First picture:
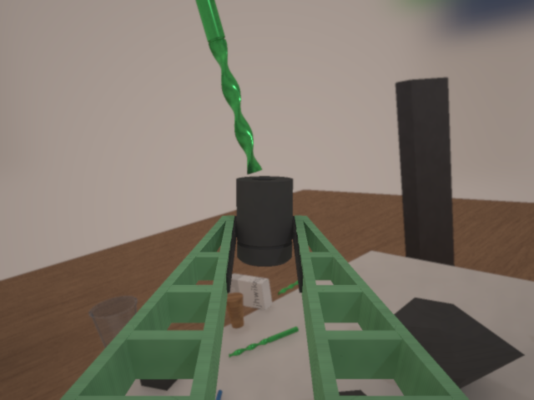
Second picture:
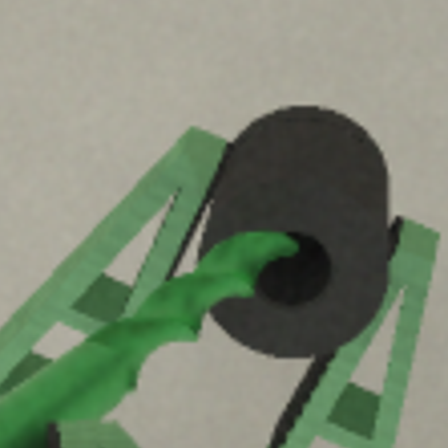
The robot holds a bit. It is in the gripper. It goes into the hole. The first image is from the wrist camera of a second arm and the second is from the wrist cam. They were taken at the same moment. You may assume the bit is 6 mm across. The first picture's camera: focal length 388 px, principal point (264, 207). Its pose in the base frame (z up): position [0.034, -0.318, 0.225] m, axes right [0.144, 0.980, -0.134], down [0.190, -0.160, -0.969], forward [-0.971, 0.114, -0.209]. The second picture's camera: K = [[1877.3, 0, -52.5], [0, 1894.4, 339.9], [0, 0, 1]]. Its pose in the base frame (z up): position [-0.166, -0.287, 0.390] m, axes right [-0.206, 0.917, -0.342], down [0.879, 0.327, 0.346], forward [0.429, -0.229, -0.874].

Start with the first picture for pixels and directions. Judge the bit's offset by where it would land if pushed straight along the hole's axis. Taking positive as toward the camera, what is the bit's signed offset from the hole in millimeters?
-2.5 mm
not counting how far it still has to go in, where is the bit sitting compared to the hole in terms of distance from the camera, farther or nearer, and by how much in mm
farther, 2.5 mm
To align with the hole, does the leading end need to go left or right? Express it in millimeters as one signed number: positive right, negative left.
3.3
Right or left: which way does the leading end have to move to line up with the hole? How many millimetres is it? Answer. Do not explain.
3.3 mm right
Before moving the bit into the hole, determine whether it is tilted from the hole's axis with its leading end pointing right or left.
right
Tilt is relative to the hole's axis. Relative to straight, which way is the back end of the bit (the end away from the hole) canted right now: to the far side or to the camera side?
Camera side
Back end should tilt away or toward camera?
away
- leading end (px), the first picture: (254, 172)
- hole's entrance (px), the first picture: (264, 178)
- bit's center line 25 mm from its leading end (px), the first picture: (234, 100)
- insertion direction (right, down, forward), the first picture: [0.00, 0.98, 0.18]
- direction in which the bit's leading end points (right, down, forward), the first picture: [0.27, 0.94, 0.21]
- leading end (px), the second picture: (270, 243)
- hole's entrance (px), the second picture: (291, 270)
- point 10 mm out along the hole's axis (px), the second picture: (287, 306)
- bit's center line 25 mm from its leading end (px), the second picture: (181, 311)
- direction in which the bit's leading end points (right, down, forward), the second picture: [0.46, -0.28, 0.84]
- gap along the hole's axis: 2.1 mm
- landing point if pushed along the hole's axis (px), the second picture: (271, 236)
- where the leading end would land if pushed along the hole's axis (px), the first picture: (254, 178)
